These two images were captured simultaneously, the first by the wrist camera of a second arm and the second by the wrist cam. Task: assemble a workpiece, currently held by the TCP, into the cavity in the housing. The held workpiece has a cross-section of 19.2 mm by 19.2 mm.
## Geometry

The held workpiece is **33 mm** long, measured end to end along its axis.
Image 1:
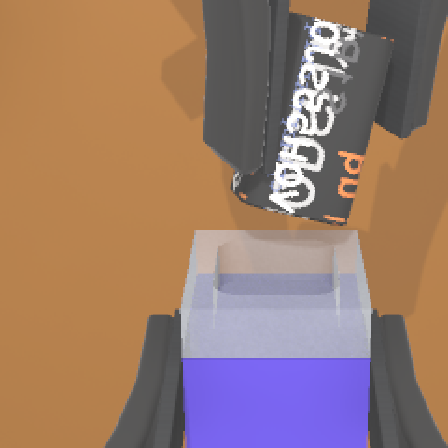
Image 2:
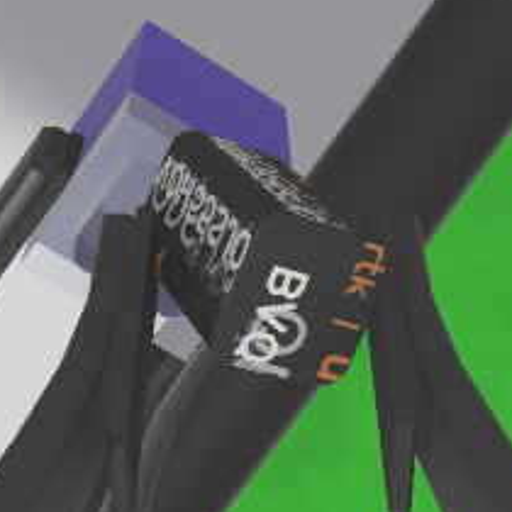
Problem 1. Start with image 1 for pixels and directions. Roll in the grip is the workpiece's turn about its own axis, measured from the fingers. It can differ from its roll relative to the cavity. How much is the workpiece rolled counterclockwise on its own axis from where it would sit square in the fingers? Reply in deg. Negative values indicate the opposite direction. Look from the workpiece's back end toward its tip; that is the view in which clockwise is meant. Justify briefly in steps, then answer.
Across its tip, its midline runs from (234, 195) to (337, 219)
Square in the fingers, that would run from (242, 200) to (327, 213)
So it's rolled about 25° clockwise
Final answer: -25

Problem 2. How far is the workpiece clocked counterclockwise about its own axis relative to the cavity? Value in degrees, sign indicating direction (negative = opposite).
+9

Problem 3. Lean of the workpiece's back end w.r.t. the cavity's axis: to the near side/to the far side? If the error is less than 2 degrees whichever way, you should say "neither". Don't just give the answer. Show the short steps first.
If it were straight, the workpiece would be seen about 67° from end-on
It's seen about 83° from end-on
Its back end leans 83 - 67 = 16° to the far side, so its tip points to the near side
Final answer: far side

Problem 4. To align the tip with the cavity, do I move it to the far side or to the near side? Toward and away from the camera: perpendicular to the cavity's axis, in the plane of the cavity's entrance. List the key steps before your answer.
Image 1: tip at (286, 207), cavity at (276, 265)
Image 2: tip at (211, 205), cavity at (157, 241)
Let g be the gap along the axis, d the offset away from image 1's camera, and s the offset to the right in image 1
s ≈ 1.7 mm
In image 1 it looks 10.3 mm out along the axis: 0.9 g + 0.45 d = 10.3
In image 2 it looks -5.9 mm out along the axis: 0.47 g - 0.79 d + 0.4 s = -5.9
Solving: g = 5.6 mm, d = 11.7 mm
Final answer: near side
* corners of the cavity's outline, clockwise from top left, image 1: (218, 239), (334, 239), (341, 294), (211, 294)
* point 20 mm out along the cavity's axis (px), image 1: (276, 153)
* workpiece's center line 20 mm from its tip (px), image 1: (314, 98)
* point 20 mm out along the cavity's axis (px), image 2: (148, 313)
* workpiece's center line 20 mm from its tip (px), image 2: (263, 260)
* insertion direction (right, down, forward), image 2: [0.00, -0.31, 0.95]
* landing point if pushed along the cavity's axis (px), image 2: (211, 188)
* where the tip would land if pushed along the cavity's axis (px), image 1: (286, 236)

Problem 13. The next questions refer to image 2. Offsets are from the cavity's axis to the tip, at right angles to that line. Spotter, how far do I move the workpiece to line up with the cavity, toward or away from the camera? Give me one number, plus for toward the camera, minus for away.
-9.4 mm

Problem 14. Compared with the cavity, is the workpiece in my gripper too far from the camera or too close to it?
It's too close to the camera.
